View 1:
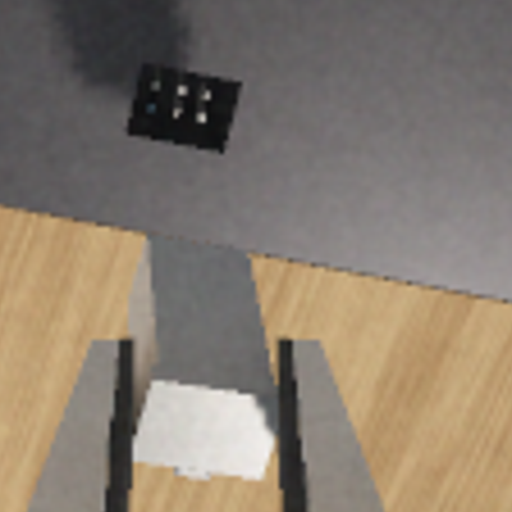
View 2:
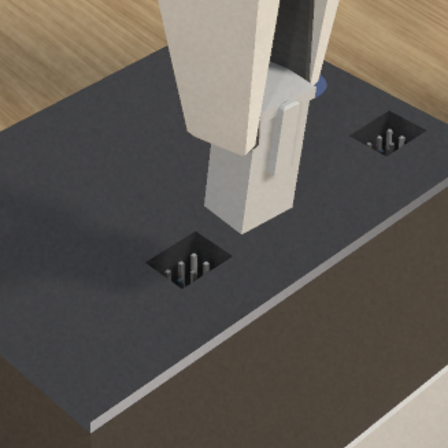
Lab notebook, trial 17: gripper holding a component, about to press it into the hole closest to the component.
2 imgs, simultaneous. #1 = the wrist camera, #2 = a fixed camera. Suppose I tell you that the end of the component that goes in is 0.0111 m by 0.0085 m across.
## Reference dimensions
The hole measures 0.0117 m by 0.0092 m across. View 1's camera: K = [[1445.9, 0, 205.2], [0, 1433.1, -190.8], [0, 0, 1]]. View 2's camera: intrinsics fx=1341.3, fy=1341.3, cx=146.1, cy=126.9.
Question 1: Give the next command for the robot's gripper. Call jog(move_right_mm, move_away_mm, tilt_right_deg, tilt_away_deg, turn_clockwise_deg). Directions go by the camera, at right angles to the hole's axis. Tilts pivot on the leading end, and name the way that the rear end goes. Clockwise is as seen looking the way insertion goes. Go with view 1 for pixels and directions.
jog(0.5, -11.5, -3, -5, -1)
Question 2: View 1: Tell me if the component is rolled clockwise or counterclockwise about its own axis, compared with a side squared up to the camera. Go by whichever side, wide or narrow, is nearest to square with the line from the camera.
Clockwise
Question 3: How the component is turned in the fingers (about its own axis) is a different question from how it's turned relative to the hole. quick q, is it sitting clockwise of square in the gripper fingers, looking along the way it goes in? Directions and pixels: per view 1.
yes
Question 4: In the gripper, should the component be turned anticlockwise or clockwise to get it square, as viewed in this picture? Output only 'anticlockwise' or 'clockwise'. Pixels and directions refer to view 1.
anticlockwise
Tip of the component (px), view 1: (187, 274)
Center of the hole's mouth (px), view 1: (183, 108)
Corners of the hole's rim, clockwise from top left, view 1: (142, 62), (242, 82), (224, 153), (124, 134)
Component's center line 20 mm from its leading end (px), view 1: (204, 406)
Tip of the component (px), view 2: (248, 208)
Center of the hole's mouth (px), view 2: (189, 259)
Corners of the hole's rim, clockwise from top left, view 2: (144, 262), (195, 230), (233, 256), (182, 289)
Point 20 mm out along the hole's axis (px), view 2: (186, 165)
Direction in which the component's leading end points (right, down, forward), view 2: [-0.06, 0.81, 0.59]
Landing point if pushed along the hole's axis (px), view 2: (247, 284)
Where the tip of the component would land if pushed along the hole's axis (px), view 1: (184, 199)
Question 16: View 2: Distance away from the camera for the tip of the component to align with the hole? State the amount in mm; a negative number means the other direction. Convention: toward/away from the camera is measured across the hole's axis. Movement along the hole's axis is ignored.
6.2
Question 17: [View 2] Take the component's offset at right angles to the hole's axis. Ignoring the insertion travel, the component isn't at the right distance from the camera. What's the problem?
It's too close to the camera.
